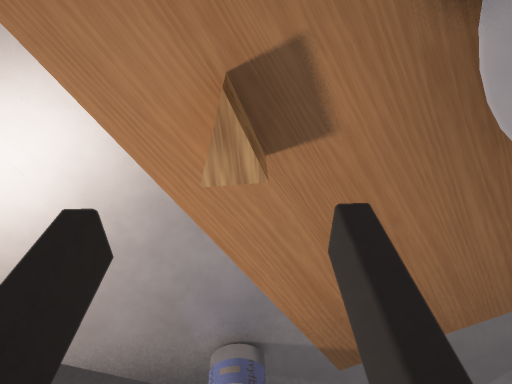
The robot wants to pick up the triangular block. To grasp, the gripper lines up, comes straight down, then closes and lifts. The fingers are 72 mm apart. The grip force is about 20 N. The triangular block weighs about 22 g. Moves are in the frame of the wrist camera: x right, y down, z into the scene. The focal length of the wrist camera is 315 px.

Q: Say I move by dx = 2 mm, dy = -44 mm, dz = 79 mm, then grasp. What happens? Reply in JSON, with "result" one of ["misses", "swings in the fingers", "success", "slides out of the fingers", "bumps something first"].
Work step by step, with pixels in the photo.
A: Open fingertips: (175, 137) and (300, 135)
Their height above the table: 17 mm
Way in: clear.
The fingers overlap it by 17 mm from their tips.
Width at the pads: 29 mm
Once gripped, the pads press on it about 20° from head-on.
Weight: about 22 g
Center of mass: (231, 143), 4 mm horizontally from the middle of where it's gripped
The pads can hold that.
Answer: {"result": "success"}

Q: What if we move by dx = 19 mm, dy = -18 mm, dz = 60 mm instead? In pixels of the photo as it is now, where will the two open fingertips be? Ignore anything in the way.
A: (200, 182) and (339, 180)
